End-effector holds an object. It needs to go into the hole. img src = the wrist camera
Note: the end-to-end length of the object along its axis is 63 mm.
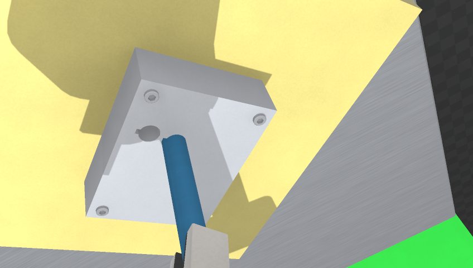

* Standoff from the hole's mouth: 7 mm
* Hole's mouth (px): (149, 133)
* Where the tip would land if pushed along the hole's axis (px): (172, 128)
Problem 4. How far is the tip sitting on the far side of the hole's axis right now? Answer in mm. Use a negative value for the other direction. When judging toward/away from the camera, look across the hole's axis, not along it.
0
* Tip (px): (175, 141)
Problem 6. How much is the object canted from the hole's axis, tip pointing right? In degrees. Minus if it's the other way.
1
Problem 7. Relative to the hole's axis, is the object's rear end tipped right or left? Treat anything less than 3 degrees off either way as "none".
none
